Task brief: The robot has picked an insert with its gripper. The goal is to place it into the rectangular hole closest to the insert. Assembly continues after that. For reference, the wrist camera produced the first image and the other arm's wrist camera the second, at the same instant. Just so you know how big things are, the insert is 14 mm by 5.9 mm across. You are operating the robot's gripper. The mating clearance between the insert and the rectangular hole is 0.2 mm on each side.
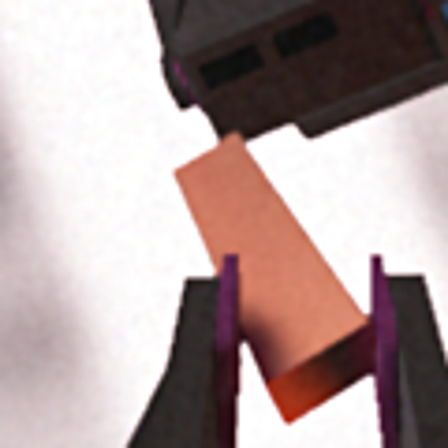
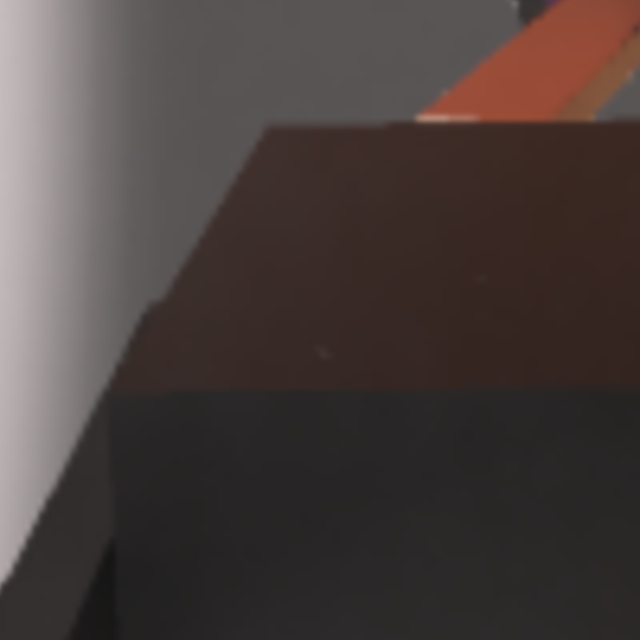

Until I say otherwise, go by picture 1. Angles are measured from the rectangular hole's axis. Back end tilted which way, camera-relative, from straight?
Toward the camera.
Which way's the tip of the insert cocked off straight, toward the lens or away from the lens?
Away
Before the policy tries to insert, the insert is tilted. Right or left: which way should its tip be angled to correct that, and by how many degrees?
Right, 13 degrees
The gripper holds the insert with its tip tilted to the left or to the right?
The tip is tilted to the left.
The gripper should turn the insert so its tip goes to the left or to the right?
So the tip goes to the right.
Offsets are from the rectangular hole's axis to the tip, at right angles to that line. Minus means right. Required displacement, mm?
-1.2 mm
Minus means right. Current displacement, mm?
1.2 mm
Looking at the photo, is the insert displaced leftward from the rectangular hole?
Yes
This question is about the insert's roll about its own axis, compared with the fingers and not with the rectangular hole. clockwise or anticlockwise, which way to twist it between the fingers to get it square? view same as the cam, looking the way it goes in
clockwise
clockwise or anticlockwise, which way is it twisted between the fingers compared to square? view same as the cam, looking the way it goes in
anticlockwise
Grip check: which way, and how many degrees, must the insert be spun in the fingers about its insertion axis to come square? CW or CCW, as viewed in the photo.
CW 25°
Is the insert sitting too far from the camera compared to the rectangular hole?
No
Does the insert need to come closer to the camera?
No.
